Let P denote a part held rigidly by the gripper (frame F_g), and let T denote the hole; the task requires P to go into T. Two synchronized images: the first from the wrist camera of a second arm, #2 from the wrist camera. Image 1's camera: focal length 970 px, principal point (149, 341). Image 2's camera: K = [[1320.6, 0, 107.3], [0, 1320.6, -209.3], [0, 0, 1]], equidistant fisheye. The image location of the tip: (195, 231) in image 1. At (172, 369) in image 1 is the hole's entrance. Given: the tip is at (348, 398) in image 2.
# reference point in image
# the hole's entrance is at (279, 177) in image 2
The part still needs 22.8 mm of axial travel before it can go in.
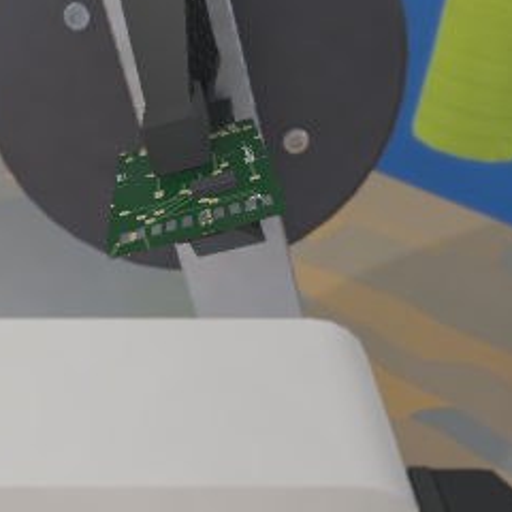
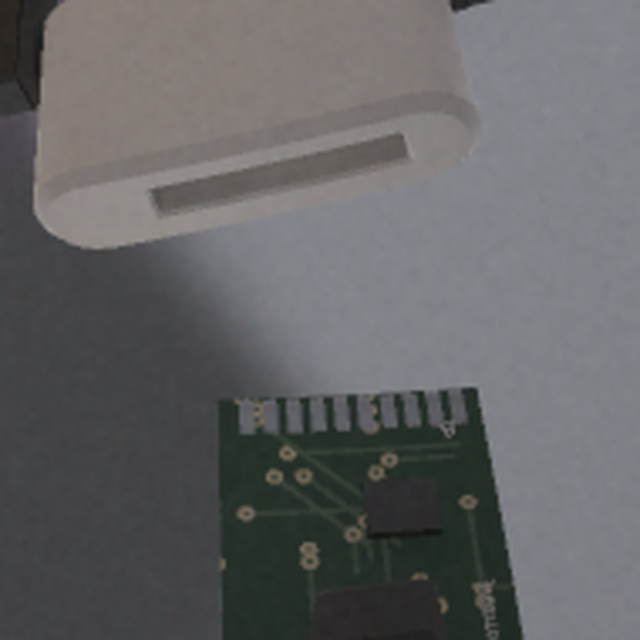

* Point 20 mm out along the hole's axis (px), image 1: (169, 275)
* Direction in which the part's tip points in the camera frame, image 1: [-0.01, 0.44, -0.90]
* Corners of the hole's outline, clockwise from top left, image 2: (149, 191), (403, 134), (409, 160), (161, 215)
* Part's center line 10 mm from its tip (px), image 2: (358, 493)
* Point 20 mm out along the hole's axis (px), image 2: (298, 354)
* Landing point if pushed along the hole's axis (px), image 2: (322, 198)
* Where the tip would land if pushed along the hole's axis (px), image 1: (204, 331)
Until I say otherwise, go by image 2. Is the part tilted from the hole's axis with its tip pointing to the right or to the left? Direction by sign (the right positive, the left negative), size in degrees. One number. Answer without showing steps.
1
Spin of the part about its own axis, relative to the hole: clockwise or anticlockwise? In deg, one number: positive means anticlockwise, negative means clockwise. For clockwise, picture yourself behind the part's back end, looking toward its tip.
-16
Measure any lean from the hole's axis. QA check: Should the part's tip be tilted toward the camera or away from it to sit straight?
The tip should be tilted 7° toward the camera.
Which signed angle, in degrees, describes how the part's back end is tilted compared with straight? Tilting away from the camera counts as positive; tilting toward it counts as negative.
-7°
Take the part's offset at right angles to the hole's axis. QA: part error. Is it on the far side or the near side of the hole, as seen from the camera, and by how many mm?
Far side, 4.1 mm
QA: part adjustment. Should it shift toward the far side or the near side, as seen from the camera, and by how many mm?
Near side, 4.1 mm
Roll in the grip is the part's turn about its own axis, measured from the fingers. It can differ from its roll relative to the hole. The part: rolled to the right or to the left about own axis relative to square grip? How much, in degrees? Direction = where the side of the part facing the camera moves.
0 deg
